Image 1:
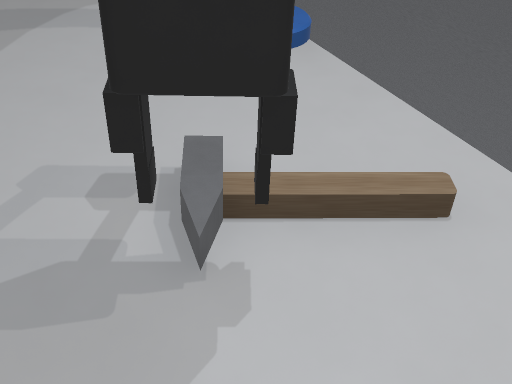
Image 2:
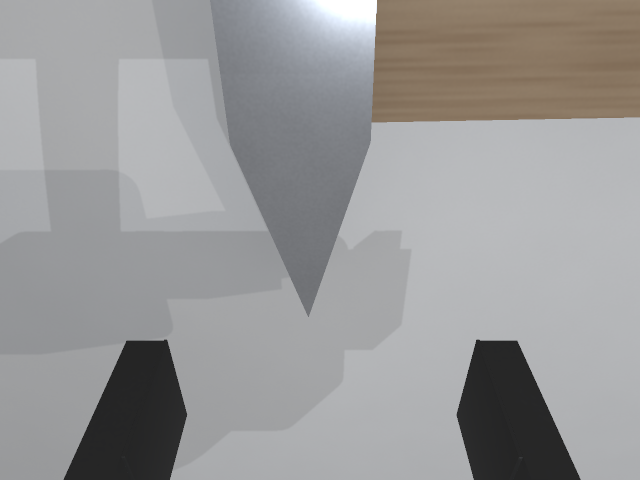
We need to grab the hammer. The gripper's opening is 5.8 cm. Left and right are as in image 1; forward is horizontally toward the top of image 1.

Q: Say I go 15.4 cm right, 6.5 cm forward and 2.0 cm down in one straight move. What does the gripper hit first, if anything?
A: Nothing
